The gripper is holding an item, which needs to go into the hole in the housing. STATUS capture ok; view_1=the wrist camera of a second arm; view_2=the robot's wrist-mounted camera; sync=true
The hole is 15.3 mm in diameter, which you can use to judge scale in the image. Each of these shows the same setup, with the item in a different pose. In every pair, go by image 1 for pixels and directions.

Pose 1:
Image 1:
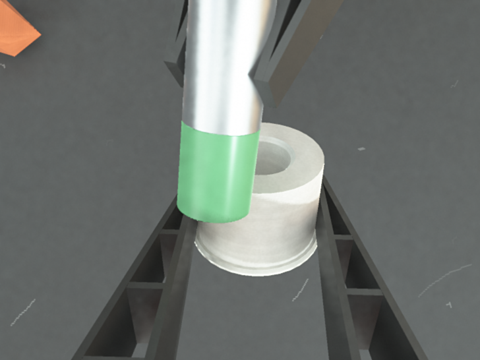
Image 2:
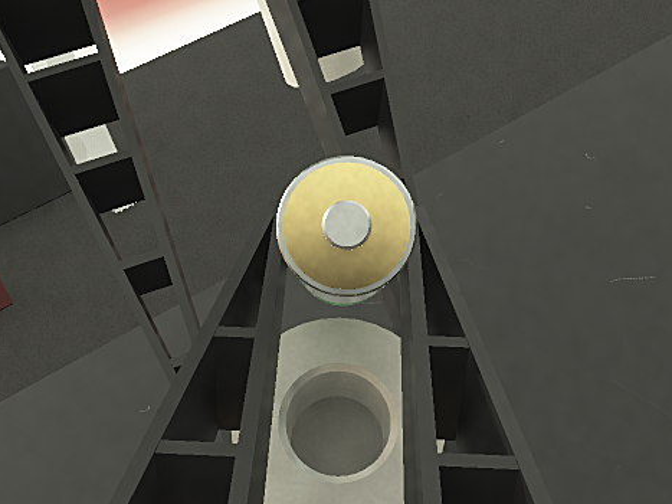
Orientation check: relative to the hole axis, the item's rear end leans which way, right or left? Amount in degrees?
right, 6°
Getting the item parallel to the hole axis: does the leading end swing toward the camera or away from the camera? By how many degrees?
away, 13°
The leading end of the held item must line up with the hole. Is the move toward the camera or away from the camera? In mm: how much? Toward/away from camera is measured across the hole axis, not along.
away, 22.2 mm
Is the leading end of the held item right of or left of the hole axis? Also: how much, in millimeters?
left, 9.7 mm
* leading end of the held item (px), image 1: [213, 207]

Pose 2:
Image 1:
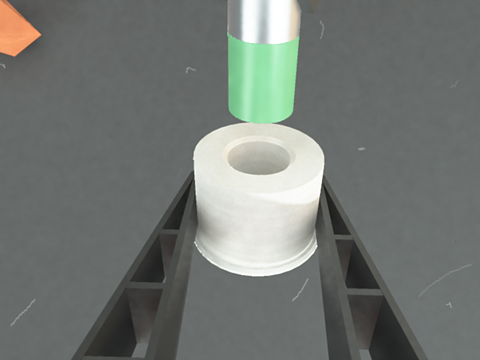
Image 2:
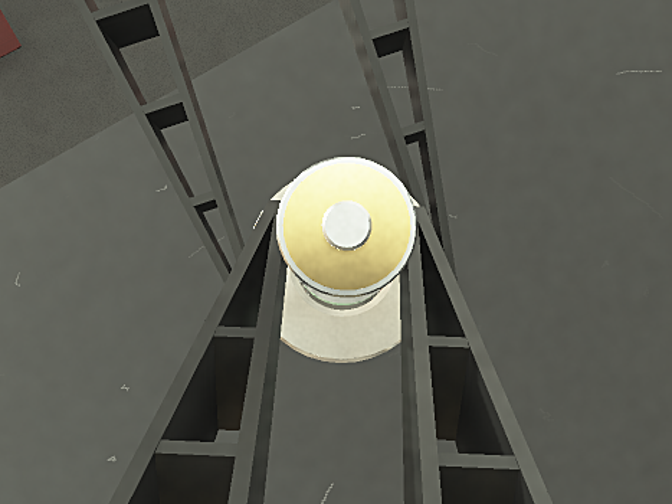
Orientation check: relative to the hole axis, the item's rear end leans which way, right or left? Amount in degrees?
0°
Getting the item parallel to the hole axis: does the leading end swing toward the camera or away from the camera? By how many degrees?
0°
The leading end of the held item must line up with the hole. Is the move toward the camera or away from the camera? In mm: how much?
0.0 mm
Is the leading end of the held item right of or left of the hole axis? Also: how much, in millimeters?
0.0 mm
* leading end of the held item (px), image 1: [260, 109]

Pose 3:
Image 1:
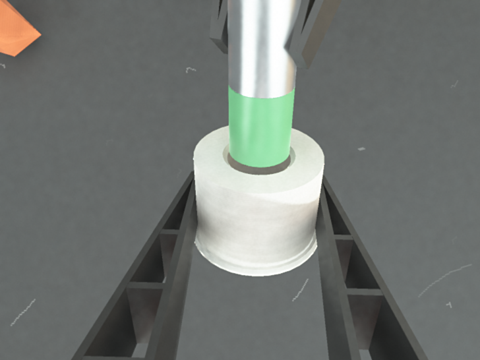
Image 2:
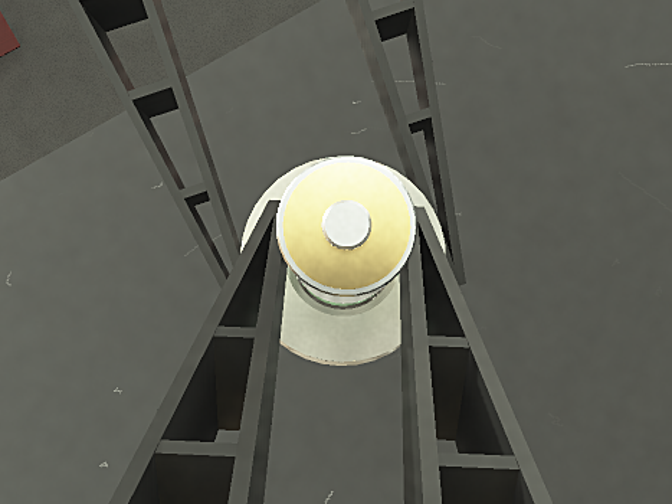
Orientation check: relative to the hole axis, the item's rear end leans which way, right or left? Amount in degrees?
0°
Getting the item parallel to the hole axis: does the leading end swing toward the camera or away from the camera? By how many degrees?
0°
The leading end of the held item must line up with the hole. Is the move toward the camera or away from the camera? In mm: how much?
0.0 mm
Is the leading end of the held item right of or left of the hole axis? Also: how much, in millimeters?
0.0 mm
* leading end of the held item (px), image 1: [259, 151]
